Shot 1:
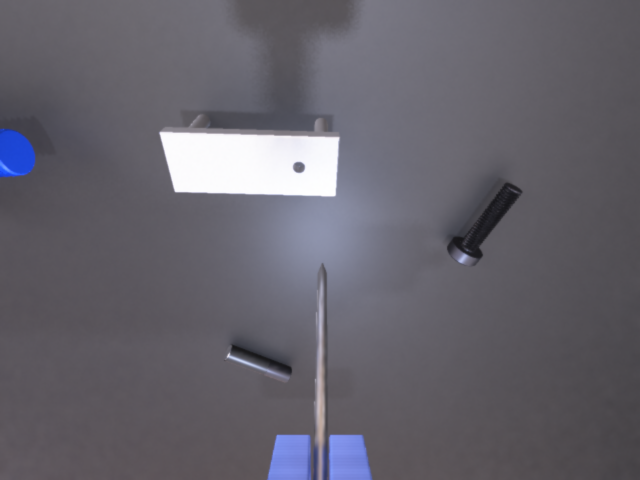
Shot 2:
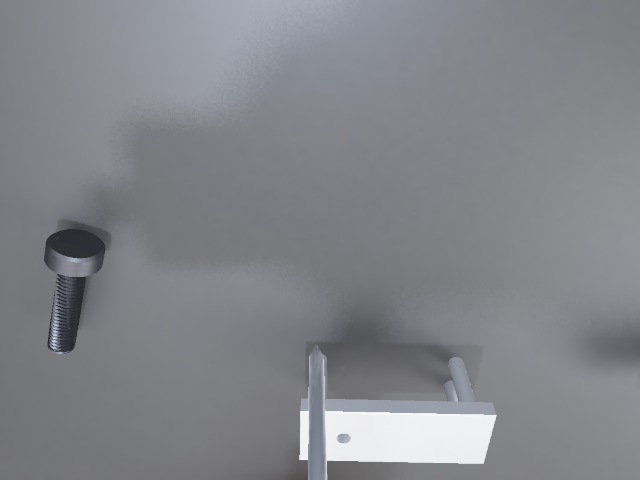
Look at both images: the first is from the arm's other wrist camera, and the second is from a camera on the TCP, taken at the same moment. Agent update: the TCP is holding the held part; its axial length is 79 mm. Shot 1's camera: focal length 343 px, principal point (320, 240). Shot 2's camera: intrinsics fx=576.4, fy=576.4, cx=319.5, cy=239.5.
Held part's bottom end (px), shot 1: (322, 263)
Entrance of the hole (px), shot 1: (299, 167)
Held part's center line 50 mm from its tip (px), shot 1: (321, 394)
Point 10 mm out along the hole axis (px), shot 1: (297, 181)
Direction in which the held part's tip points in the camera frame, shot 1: [0.01, -0.70, 0.71]
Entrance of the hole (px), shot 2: (343, 438)
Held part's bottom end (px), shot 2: (316, 345)
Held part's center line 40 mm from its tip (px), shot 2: (317, 466)
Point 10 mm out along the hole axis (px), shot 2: (344, 467)
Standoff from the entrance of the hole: 4 mm
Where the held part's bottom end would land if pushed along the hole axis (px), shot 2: (316, 335)
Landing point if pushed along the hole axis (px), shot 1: (322, 257)

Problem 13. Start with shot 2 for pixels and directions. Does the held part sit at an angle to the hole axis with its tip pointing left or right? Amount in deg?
Left, 1 degree

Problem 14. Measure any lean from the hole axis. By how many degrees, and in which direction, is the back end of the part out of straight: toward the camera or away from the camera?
7°, toward the camera

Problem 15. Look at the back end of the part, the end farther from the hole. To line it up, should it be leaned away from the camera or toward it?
Away

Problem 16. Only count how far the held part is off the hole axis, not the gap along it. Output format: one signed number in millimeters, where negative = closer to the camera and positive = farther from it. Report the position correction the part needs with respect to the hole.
39

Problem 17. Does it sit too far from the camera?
No.

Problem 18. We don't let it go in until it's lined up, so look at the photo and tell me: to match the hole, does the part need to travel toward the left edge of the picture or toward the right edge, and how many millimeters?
Toward the right edge, 7 mm

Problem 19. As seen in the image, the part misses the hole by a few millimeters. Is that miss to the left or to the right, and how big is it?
To the left, 7 mm
